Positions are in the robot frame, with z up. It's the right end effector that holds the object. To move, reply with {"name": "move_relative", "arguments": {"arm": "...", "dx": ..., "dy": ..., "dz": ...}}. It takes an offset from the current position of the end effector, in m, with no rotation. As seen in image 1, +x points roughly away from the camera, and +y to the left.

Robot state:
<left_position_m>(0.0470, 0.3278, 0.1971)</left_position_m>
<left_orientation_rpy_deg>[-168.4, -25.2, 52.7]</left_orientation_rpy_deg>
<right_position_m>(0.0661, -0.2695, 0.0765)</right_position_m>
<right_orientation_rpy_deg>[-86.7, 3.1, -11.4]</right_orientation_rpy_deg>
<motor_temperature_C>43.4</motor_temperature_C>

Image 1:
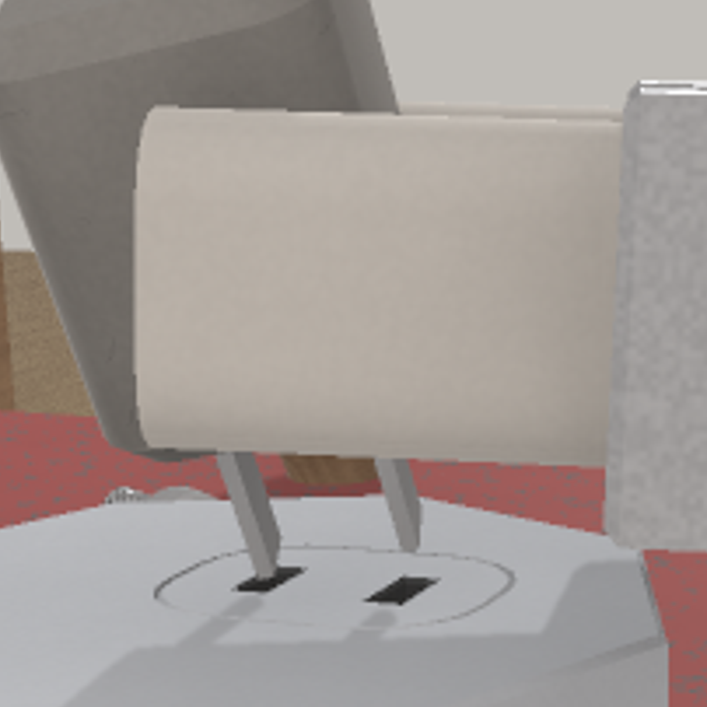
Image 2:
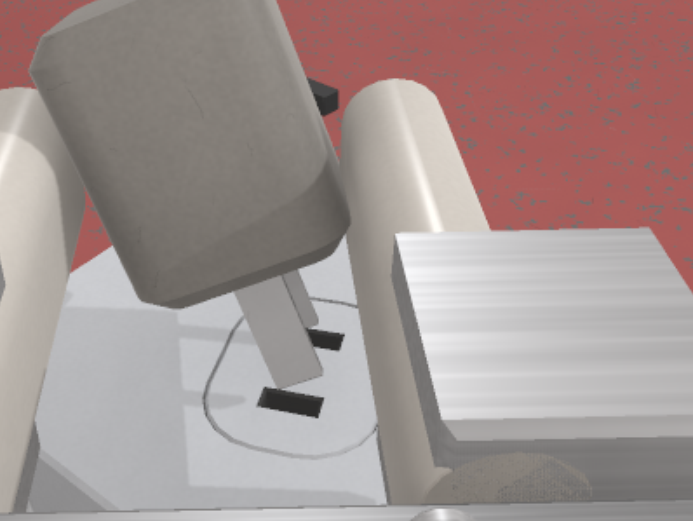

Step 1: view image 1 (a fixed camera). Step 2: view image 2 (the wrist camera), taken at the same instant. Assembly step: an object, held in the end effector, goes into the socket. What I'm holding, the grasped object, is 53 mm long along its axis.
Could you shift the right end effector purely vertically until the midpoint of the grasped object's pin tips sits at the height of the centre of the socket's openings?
{"name": "move_relative", "arguments": {"arm": "right", "dx": 0.0000, "dy": 0.0000, "dz": -0.0034}}

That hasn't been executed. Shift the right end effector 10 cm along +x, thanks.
{"name": "move_relative", "arguments": {"arm": "right", "dx": 0.1000, "dy": 0.0000, "dz": 0.0000}}

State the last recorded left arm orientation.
[-168.4, -25.2, 52.7]
